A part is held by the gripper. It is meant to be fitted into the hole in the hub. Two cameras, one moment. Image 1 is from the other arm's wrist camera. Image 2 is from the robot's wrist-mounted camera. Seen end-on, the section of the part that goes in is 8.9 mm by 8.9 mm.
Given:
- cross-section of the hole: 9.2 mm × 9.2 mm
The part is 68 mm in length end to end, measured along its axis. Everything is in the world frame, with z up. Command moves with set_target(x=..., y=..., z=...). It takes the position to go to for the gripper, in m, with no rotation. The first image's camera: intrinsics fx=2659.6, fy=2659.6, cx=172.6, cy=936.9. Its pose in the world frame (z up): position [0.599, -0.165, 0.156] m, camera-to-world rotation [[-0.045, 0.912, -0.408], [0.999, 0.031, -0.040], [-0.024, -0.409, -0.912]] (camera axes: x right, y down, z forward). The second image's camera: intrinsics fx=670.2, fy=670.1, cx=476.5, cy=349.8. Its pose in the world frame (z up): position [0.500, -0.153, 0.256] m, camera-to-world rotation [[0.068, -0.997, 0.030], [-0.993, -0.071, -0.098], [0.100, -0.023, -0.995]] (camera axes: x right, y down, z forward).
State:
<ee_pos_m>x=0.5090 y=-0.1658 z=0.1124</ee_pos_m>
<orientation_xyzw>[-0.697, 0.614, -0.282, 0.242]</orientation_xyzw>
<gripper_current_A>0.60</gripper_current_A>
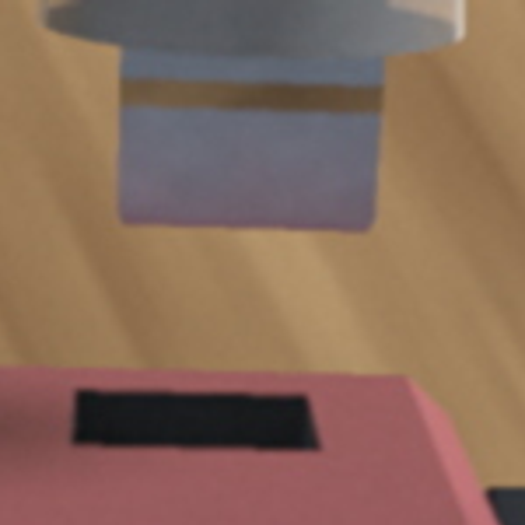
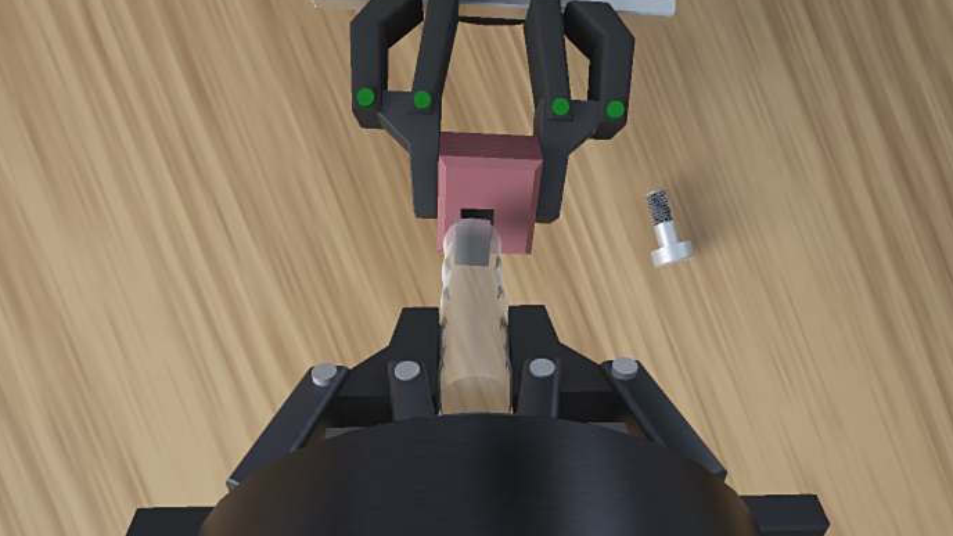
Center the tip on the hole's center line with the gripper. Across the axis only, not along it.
set_target(x=0.5078, y=-0.1674, z=0.1114)
